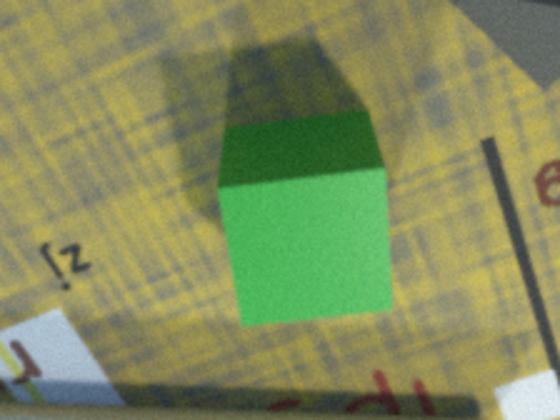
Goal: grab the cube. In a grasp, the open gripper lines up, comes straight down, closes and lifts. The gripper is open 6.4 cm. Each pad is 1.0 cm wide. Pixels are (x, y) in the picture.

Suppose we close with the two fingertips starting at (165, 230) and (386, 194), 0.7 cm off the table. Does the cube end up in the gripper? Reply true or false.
true
